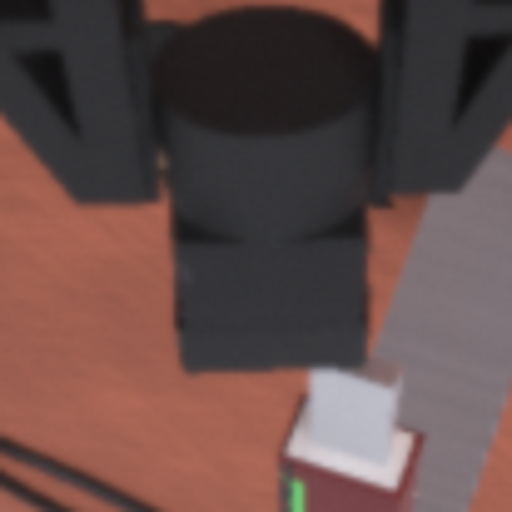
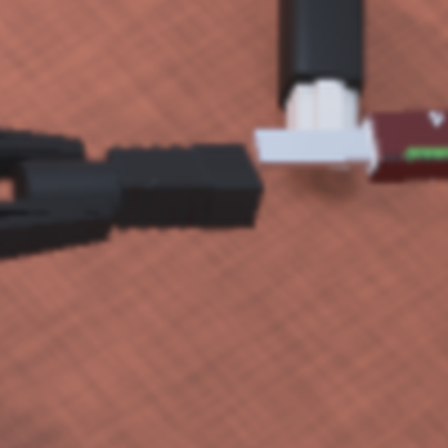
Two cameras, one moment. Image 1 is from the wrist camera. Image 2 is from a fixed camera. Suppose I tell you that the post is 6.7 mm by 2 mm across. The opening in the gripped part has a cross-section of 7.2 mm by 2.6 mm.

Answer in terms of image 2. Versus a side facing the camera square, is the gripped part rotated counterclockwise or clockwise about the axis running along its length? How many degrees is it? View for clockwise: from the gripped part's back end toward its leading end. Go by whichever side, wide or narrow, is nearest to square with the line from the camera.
Clockwise, 34°
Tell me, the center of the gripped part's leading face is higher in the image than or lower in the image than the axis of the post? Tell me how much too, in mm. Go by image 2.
Lower, 6 mm
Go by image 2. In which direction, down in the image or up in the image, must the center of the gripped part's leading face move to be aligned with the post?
Up
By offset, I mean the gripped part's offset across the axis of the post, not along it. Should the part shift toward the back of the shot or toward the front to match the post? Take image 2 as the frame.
Toward the back
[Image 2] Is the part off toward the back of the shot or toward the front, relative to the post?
Toward the front
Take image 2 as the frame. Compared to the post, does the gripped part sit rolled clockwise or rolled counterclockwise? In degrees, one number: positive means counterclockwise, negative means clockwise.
21
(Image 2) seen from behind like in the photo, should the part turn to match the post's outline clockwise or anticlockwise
clockwise
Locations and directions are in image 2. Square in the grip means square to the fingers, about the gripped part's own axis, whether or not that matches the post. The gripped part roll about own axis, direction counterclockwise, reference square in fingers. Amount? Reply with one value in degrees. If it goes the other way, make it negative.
0
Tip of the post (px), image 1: [356, 364]
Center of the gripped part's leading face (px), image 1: [272, 314]
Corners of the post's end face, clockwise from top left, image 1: [319, 338], [402, 365], [393, 389], [310, 362]
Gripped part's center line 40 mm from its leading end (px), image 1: [265, 79]
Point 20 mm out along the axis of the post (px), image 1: [362, 266]
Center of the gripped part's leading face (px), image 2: [249, 185]
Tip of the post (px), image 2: [256, 149]
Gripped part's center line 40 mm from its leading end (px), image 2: [27, 190]
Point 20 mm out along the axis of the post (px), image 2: [146, 151]
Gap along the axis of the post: 2 mm
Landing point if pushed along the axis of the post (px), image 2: [262, 185]
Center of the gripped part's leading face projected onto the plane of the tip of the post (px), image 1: [272, 324]
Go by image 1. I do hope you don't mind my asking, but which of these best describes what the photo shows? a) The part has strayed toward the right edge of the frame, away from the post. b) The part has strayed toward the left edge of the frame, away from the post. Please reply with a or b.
b
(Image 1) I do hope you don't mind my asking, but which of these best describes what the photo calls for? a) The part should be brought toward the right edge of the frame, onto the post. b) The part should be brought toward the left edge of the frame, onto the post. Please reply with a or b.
a
